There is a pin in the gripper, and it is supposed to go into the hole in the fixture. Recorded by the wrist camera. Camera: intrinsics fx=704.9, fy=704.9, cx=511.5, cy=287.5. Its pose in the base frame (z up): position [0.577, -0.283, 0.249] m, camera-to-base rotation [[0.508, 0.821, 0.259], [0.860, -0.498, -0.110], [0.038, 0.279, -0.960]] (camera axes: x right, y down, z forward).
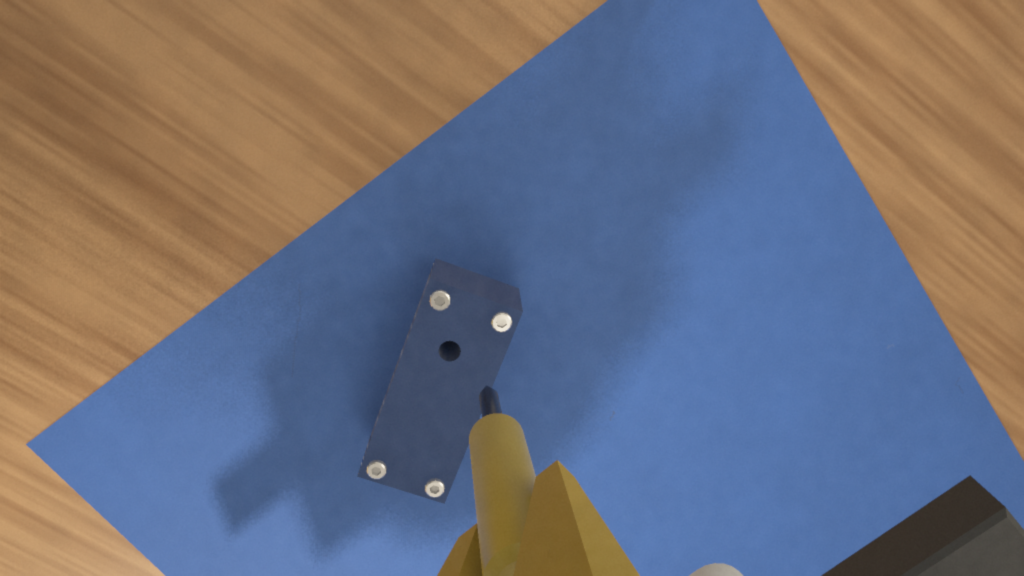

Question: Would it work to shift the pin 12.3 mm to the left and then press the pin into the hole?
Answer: Not yet. Tilt the pin's rear end 3° to the left and 4° away from the viewer, pivoting on its tip. Then make that move, and push it straight in.
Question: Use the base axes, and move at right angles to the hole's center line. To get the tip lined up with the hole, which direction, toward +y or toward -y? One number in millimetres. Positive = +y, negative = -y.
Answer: -9.8
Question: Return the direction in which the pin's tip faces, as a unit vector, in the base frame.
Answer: [0.02, -0.09, -1.00]
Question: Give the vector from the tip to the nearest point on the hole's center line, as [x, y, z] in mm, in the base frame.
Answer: [-7.5, -9.8, 0.0]
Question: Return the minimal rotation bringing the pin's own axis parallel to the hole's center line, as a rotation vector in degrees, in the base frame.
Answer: [5, 1, 0]
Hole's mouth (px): [449, 351]
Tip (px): [486, 386]
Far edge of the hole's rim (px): [449, 361]
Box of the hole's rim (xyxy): [438, 340, 460, 361]
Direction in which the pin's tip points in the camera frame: [-0.10, -0.22, 0.97]
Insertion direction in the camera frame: [-0.04, -0.28, 0.96]
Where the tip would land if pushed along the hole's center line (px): [486, 354]
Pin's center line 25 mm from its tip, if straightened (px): [486, 425]
